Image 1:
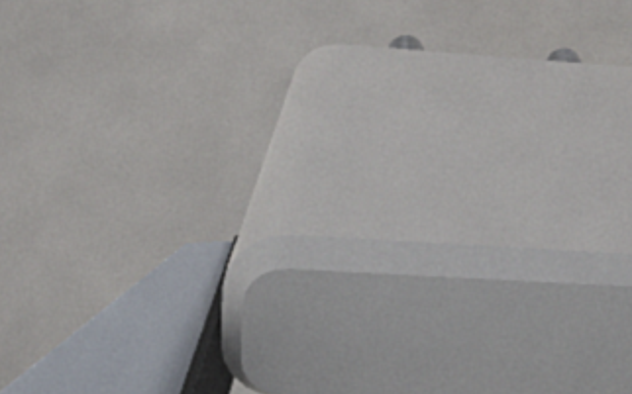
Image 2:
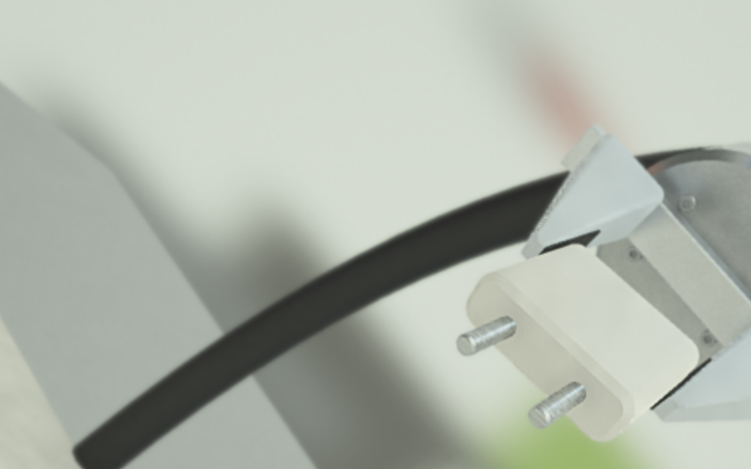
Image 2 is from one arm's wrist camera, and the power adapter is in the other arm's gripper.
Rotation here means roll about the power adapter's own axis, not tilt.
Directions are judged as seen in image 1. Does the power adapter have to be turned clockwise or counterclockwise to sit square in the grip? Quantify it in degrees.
8° counterclockwise

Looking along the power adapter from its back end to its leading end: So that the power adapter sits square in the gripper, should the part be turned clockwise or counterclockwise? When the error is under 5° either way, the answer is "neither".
counterclockwise

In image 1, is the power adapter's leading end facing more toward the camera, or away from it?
away

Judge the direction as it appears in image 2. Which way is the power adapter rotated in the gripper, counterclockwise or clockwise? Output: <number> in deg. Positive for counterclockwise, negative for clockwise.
8
